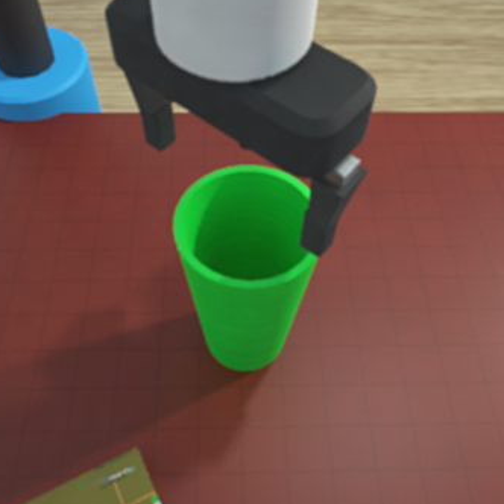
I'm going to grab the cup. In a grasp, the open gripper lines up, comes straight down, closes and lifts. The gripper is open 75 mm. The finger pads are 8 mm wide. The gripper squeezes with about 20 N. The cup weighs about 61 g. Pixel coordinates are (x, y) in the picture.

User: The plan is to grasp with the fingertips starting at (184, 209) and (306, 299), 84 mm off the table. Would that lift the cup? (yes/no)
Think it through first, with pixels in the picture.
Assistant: Way in: clear.
The fingers overlap it by 26 mm from their tips.
Width at the pads: 63 mm
Once gripped, the pads press on it about 5° from head-on.
Weight: about 61 g
Center of mass: (247, 287), 3 mm horizontally from the middle of where it's gripped
The pads can hold that.
Answer: yes
